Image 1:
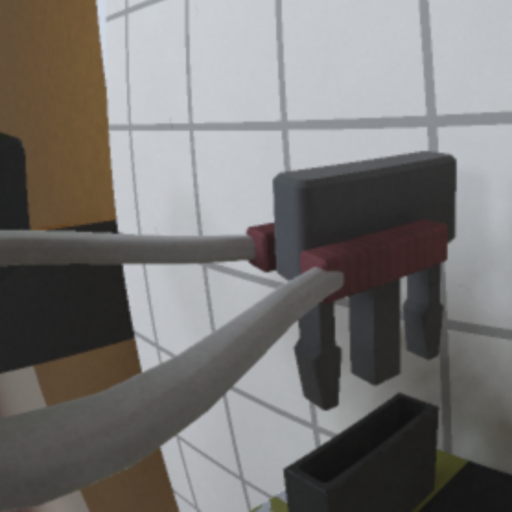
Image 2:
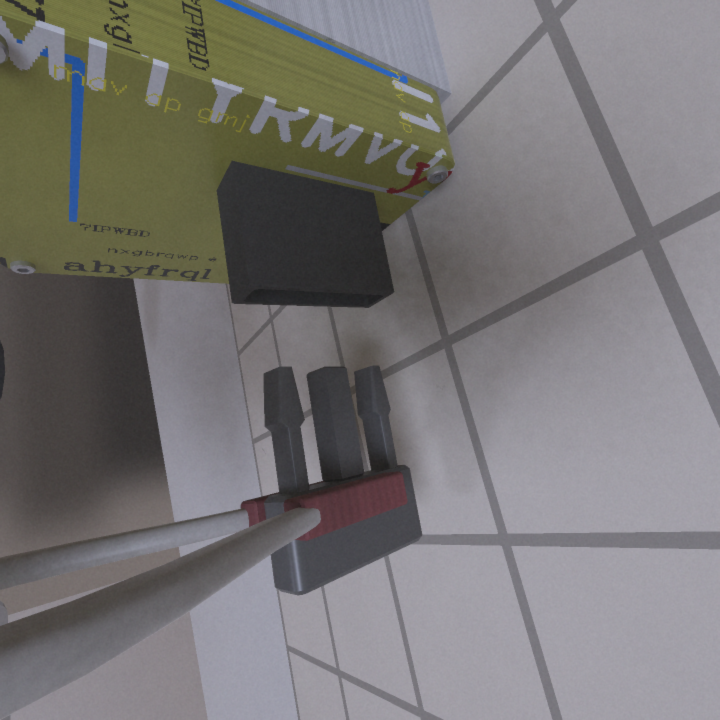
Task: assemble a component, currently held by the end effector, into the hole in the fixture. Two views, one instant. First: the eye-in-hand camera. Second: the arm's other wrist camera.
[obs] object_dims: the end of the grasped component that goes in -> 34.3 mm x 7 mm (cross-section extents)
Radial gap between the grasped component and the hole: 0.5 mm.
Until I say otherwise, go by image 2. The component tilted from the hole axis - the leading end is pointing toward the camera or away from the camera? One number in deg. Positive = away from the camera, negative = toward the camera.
0.4
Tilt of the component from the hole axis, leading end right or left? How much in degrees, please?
0.5 deg right
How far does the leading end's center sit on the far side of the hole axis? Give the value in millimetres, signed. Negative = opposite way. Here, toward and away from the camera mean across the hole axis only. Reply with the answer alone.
2
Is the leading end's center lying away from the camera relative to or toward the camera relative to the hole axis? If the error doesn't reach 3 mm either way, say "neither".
neither
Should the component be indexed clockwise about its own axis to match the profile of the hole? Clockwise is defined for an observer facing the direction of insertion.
No
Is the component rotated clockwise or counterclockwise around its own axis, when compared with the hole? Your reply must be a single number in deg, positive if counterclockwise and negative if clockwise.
-9.3
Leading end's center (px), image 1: [375, 375]
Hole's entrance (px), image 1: [367, 436]
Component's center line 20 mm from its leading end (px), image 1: [374, 286]
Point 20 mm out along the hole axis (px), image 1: [366, 360]
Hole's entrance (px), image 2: [318, 298]
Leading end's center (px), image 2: [326, 369]
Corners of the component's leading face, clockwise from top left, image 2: [262, 374], [279, 366], [380, 365], [362, 371]
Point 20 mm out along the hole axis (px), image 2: [332, 379]
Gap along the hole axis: 17 mm
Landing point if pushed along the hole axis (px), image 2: [314, 301]
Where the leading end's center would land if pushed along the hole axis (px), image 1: [375, 440]
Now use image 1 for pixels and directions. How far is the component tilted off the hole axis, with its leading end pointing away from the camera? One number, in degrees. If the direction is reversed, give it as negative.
0.5
